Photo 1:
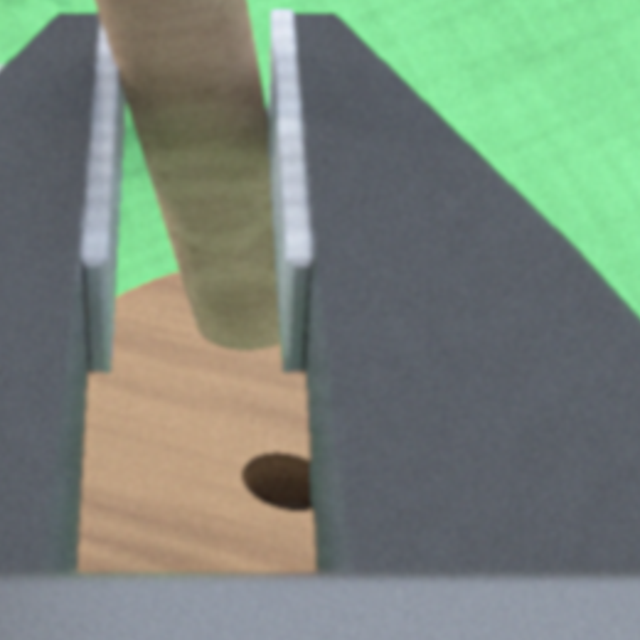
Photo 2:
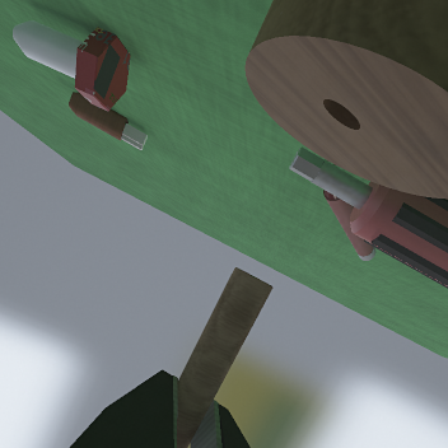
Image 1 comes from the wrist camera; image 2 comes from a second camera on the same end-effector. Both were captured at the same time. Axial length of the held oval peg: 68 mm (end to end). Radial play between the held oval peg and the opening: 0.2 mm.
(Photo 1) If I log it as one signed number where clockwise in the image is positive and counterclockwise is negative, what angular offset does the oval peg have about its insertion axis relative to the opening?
-18°
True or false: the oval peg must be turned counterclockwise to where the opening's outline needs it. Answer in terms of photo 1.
False
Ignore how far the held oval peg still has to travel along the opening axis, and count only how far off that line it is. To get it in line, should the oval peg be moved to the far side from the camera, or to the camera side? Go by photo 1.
To the camera side, 2.7 mm.
